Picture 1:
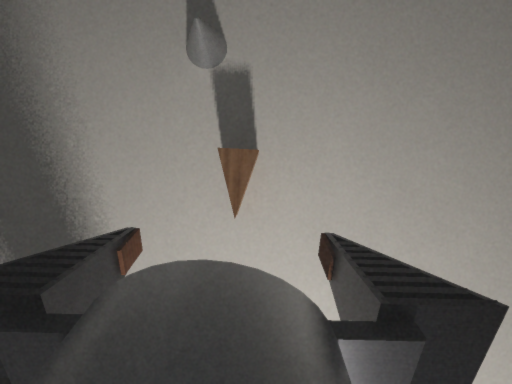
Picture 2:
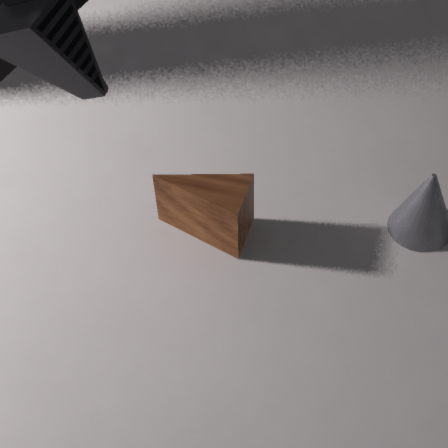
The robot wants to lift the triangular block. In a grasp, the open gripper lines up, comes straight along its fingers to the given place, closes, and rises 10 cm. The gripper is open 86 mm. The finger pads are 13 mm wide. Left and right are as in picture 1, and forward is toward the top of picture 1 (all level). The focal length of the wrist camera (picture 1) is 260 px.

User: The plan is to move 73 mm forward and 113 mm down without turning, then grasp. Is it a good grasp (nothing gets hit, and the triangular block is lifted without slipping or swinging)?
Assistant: No

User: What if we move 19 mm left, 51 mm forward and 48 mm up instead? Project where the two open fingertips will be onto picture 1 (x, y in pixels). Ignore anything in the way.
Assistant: [7, 100] and [298, 109]

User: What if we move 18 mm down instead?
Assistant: [155, 232] and [311, 237]
